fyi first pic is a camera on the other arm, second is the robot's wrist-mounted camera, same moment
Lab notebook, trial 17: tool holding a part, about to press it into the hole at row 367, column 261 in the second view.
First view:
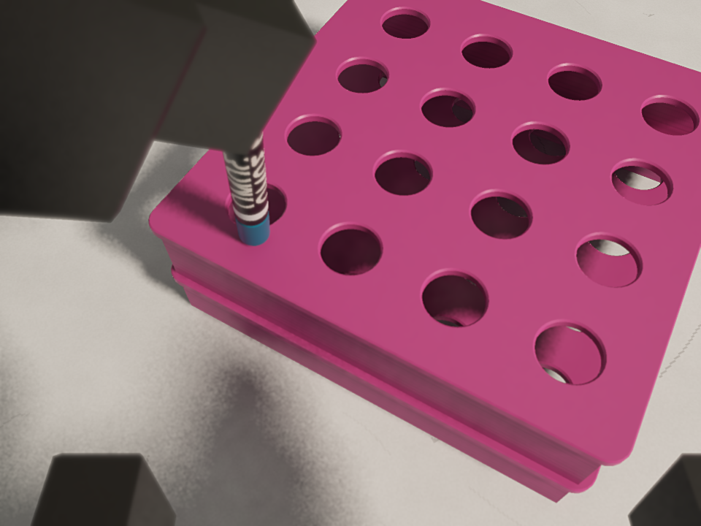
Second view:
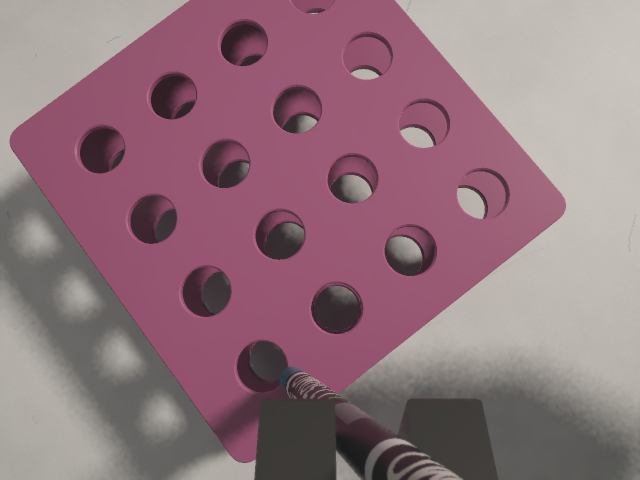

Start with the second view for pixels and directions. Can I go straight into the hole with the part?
No. Tilt the part's tail end 13.4° left, pivoting on its leading end. Move the part 10 mm left and 4 mm toward the top of the picture. Then slide it straight in.
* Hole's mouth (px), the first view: (256, 203)
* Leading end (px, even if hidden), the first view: (254, 233)
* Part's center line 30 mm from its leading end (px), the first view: (247, 178)
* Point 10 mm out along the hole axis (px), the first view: (251, 179)
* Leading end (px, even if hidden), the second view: (292, 379)
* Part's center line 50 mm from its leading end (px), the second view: (326, 410)
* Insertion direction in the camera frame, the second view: [0.03, 0.12, 0.99]
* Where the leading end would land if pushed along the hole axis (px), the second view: (292, 379)
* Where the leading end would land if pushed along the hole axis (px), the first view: (254, 234)
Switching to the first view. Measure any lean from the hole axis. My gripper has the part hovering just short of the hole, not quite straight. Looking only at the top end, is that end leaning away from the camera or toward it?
Toward the camera.
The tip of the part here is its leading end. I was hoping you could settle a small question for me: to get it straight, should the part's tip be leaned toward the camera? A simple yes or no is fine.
Yes
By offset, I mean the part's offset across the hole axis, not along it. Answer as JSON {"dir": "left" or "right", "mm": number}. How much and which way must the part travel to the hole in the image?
{"dir": "right", "mm": 2}
